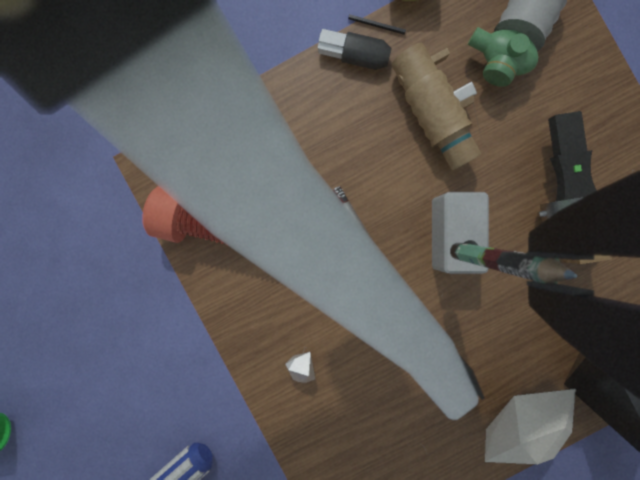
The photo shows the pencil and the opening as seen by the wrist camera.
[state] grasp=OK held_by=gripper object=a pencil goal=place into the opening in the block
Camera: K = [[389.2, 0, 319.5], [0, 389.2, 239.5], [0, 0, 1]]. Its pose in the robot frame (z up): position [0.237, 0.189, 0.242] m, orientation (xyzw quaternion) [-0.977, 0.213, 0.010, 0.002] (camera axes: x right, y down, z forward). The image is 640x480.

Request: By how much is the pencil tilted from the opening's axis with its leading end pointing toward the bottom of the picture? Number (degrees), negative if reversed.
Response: -3

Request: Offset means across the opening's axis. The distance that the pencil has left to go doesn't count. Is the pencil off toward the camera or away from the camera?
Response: toward the camera

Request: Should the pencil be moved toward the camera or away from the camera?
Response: away from the camera

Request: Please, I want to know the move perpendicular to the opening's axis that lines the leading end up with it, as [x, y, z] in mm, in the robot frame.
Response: [10.9, -4.3, 0.0]

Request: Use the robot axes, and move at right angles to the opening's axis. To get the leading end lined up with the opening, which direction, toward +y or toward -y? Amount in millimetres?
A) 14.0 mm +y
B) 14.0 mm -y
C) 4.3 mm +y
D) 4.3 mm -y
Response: D

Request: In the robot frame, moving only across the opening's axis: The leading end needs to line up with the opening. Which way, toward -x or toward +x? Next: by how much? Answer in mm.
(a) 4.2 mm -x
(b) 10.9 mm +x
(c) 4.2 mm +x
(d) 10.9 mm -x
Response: b

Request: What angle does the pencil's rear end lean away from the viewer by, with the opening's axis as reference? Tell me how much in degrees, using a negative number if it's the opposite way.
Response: 1

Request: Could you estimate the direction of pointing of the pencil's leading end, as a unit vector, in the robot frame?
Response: [0.00, 0.05, -1.00]

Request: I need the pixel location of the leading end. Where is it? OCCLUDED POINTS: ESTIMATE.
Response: (457, 251)

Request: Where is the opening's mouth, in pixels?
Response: (470, 249)

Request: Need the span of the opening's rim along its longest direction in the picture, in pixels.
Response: 18 px

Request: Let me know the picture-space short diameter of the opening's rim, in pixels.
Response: 18 px

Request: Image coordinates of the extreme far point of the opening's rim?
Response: (479, 249)

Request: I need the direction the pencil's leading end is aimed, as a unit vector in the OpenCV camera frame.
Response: [0.00, -0.05, 1.00]

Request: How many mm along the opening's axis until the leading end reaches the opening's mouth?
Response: 15.2 mm

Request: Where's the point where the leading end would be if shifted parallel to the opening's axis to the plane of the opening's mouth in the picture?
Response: (448, 250)
